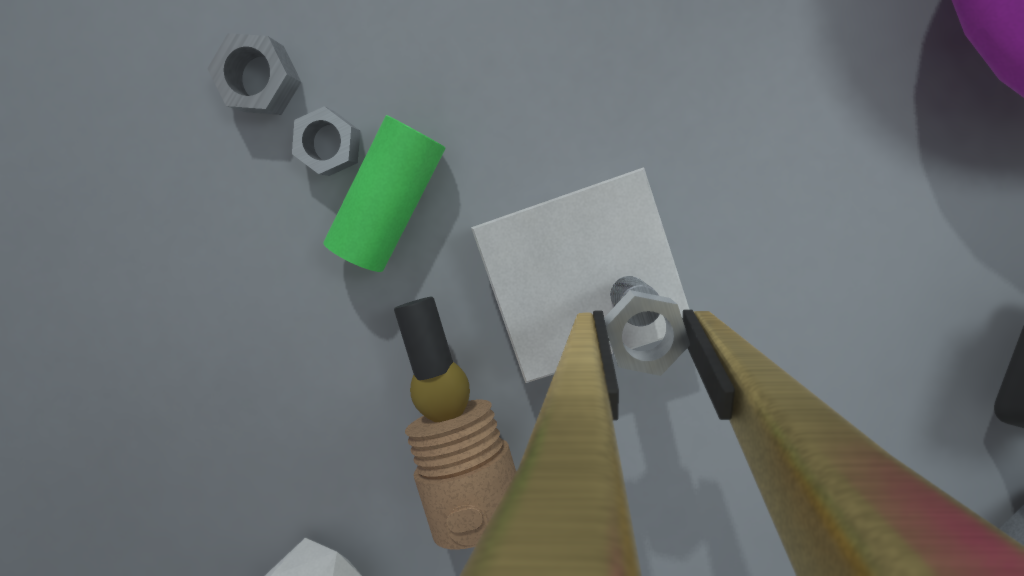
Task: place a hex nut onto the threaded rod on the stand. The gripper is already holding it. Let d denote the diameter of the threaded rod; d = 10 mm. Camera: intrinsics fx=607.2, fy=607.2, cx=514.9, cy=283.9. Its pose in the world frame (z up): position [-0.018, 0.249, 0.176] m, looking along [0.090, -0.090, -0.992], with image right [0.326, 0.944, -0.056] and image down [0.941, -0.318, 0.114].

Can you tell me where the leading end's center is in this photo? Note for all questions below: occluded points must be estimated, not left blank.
(641, 327)
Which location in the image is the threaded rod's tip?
(640, 306)
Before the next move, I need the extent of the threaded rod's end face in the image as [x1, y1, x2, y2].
[619, 285, 661, 326]
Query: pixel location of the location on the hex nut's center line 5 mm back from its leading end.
(645, 332)
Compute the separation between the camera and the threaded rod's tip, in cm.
14.2 cm
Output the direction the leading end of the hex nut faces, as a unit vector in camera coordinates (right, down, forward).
[0.06, -0.14, 0.99]
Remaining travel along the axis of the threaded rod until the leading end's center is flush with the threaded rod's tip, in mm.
Hard to tell from nearly end-on: about 0 to 11 mm. A side view would help.
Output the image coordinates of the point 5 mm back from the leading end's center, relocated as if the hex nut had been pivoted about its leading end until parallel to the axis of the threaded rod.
(645, 332)
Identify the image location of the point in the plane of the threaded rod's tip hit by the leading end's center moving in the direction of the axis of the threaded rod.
(641, 326)
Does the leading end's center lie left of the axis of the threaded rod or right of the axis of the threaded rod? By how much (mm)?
0.2 mm right
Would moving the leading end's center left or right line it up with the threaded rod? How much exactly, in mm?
0.2 mm left
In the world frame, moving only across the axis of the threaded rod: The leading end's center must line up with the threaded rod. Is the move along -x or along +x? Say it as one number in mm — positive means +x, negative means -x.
-4.6
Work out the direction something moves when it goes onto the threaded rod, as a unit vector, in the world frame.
[0.00, 0.00, -1.00]
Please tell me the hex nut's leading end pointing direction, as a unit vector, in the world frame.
[-0.03, 0.01, -1.00]
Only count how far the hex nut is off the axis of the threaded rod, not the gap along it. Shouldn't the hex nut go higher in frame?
Yes
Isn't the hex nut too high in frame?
No
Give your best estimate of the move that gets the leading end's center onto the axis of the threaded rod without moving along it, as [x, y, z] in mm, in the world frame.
[-4.6, 1.4, 0.0]
